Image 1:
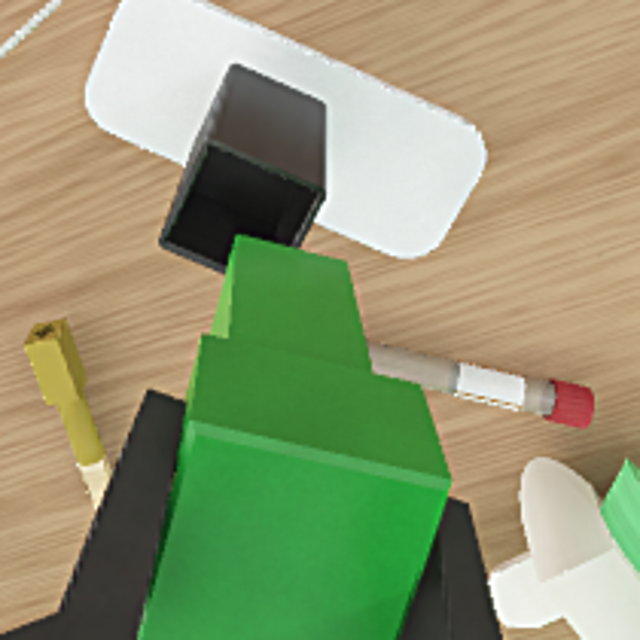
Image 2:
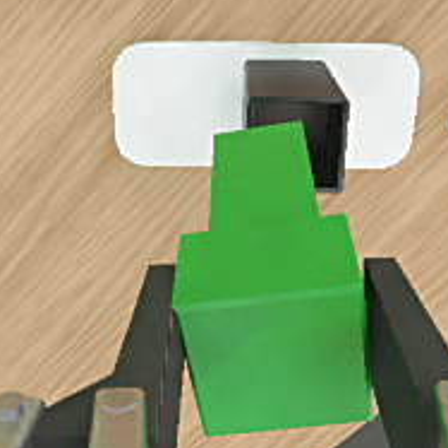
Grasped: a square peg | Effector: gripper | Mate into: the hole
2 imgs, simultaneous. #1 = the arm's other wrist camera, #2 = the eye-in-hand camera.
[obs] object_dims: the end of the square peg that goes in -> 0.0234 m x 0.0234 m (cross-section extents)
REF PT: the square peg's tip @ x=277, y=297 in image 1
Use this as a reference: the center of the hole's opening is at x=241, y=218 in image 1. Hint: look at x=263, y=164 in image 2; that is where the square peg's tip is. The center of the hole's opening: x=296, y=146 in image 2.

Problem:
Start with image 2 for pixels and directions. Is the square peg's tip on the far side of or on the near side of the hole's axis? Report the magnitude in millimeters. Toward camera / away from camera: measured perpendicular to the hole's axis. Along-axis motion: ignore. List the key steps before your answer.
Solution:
Image 2: tip at x=263, y=164, hole at x=296, y=146
Image 1: tip at x=277, y=297, hole at x=241, y=218
Let g be the gap along the axis, d the offset away from image 2's camera, and s the offset to the right in image 2
s ≈ -10.4 mm
In image 2 it looks 2.0 mm out along the axis: 0.32 g + 0.95 d + 0.07 s = 2.0
In image 1 it looks 14.4 mm out along the axis: 0.46 g - 0.89 d = 14.4
Solving: g = 22.3 mm, d = -4.6 mm
=> 4.6 mm to the near side
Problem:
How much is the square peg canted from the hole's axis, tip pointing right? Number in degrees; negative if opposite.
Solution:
2
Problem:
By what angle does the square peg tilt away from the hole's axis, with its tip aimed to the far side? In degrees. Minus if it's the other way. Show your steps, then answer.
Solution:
Tip at x=263, y=164
50 mm back along its center line: x=271, y=272
If it were straight, that would be at x=274, y=242
The difference has a component of 30.0 px to the far side
At about 4.23 px/mm, that's 30.0 / 4.23 = 7.1 mm
Its back end leans asin(7.1 / 50) = 8° that way, so its tip points to the near side
=> -8
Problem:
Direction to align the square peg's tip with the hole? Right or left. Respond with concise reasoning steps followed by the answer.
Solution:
Tip at x=263, y=164, hole at x=296, y=146
Gap along the axis ≈ 22.4 mm
Pushed straight in, it lands at x=259, y=140
Its miss has a component of 34.6 px left
Scale that way ≈ 3.32 px/mm
Offset = 34.6 / 3.32 = 10.4 mm
=> right
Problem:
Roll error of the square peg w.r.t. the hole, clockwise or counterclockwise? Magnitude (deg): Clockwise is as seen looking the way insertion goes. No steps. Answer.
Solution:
10 deg counterclockwise
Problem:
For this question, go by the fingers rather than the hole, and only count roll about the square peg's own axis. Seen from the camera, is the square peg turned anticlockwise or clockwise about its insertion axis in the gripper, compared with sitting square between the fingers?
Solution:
Anticlockwise
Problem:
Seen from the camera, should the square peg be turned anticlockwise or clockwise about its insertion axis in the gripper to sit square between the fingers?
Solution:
Clockwise
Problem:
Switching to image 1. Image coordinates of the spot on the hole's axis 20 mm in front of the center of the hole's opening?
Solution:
x=232, y=262
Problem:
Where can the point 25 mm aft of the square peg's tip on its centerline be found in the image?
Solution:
x=279, y=355
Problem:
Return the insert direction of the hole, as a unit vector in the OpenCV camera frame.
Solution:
[0.05, -0.33, 0.94]
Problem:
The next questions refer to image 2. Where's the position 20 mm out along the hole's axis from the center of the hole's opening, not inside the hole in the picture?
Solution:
x=302, y=168
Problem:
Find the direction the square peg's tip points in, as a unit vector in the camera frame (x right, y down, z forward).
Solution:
[0.03, -0.53, 0.85]
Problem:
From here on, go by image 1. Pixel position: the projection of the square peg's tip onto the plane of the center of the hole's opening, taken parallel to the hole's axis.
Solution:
x=282, y=244
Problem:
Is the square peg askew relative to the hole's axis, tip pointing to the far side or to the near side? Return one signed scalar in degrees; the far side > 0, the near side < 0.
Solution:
8
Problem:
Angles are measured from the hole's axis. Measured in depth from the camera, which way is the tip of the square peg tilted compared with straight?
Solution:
Away from the camera
